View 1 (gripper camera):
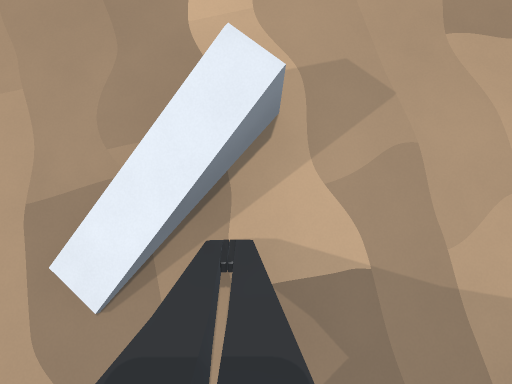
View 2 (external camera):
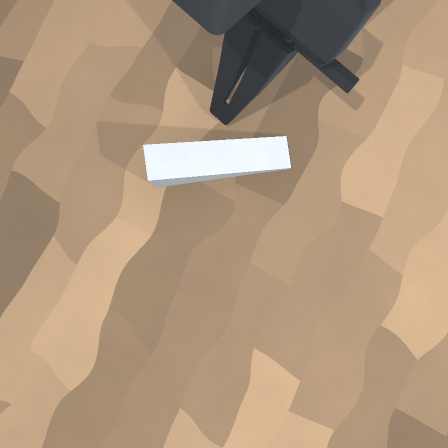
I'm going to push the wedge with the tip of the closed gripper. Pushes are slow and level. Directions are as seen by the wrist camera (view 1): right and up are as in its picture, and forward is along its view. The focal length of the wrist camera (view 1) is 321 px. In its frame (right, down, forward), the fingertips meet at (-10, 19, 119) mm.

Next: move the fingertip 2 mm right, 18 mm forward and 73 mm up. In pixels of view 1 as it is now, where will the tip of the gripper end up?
(238, 66)

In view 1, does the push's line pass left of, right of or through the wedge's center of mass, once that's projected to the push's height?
Right of it

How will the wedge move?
It slides, and turns counterclockwise by about 20° (seen from above).
